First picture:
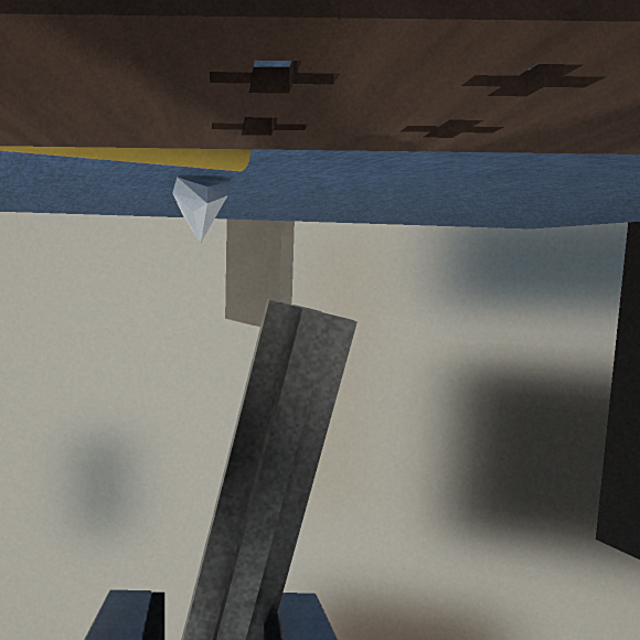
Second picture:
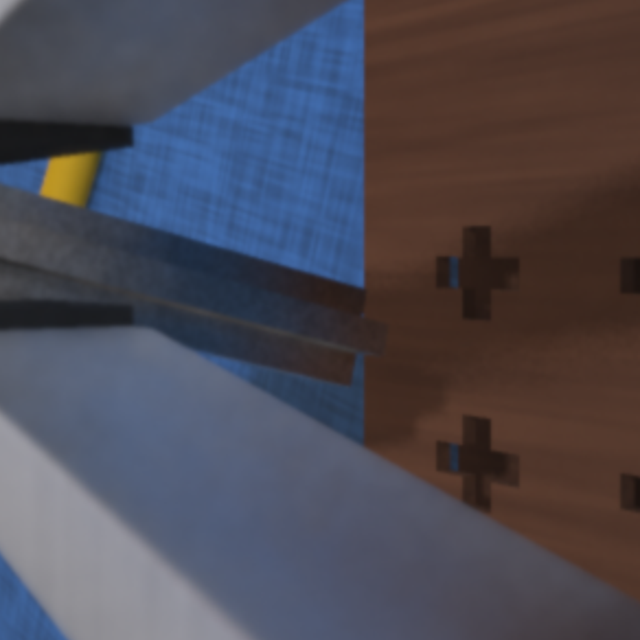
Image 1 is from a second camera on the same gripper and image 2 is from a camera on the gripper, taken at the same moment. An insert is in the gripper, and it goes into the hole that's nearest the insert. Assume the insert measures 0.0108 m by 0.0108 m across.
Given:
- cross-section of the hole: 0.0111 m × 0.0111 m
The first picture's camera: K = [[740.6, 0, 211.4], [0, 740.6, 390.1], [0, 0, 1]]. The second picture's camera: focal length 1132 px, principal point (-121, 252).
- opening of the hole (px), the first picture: (258, 126)
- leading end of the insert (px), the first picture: (311, 310)
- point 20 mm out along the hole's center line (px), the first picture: (254, 298)
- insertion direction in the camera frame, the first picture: [0.01, -0.99, -0.16]
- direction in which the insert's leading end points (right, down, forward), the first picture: [0.24, -0.96, -0.16]
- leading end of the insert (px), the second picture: (346, 336)
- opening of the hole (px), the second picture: (476, 273)
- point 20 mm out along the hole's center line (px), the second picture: (349, 274)
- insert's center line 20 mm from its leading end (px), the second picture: (204, 299)
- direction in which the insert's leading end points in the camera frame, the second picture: [0.89, 0.22, 0.39]
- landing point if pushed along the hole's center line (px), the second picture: (481, 331)
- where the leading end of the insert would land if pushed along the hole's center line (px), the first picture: (318, 126)
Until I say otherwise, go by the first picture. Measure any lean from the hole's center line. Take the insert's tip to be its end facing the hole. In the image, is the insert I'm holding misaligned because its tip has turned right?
Yes
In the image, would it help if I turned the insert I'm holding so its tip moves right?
No
